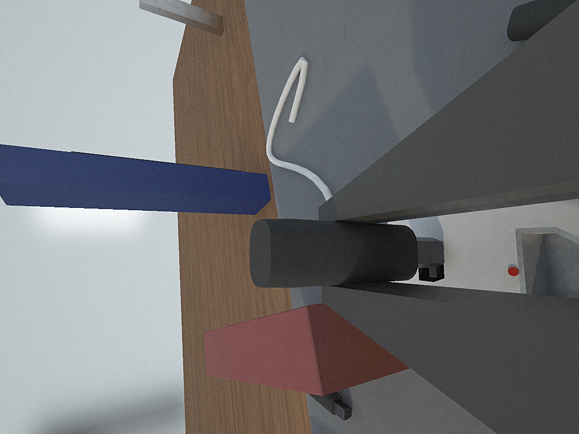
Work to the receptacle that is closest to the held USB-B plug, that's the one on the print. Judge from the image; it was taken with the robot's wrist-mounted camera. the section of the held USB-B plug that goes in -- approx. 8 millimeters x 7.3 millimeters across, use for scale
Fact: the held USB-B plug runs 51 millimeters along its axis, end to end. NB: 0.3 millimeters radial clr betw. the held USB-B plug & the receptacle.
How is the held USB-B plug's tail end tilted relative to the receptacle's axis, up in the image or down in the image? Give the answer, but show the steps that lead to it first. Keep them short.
Leading end at (432,252)
50 mm back along its center line: (262,252)
If it were straight, that would be at (266,259)
The difference has a component of 6.8 px up in the image
At about 5.21 px/mm, that's 6.8 / 5.21 = 1.3 mm
Its tail end leans asin(1.3 / 50) = 1° that way, so its leading end points down in the image
=> up

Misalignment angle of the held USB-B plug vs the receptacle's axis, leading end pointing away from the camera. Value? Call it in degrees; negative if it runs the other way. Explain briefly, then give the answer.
Leading end at (432,252)
50 mm back along its center line: (262,252)
If it were straight, that would be at (266,259)
The difference has a component of 3.9 px away from the camera
At about 2.25 px/mm, that's 3.9 / 2.25 = 1.7 mm
Its tail end leans asin(1.7 / 50) = 2° that way, so its leading end points towards the camera
=> -2

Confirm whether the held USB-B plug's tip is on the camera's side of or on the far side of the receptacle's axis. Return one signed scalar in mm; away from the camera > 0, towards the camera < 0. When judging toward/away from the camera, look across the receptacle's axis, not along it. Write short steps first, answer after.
Leading end at (432,252), receptacle at (430,266)
Gap along the axis ≈ 1.6 mm
Pushed straight in, it lands at (435,252)
Its miss has a component of 7.1 px towards the camera
Scale that way ≈ 3.28 px/mm
Offset = 7.1 / 3.28 = 2.2 mm
=> -2.2

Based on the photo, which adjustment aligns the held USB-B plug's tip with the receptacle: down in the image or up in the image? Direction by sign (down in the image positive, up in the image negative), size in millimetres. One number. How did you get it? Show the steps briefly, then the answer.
Leading end at (432,252), receptacle at (430,266)
Gap along the axis ≈ 1.6 mm
Pushed straight in, it lands at (435,252)
Its miss has a component of 13.5 px up in the image
Scale that way ≈ 3.68 px/mm
Offset = 13.5 / 3.68 = 3.7 mm
=> 3.7
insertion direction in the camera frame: [0.87, 0.03, 0.49]
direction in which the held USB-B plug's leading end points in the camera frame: [0.89, 0.05, 0.46]
